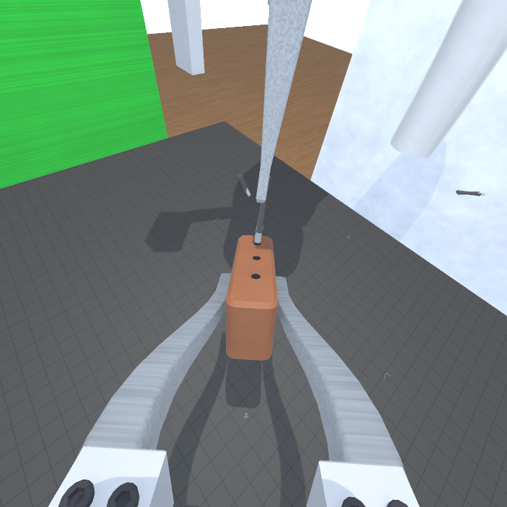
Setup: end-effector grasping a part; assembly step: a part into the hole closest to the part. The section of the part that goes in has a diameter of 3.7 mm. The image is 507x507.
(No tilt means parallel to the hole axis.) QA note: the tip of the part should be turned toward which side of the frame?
Right

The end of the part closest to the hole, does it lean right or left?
It leans left.
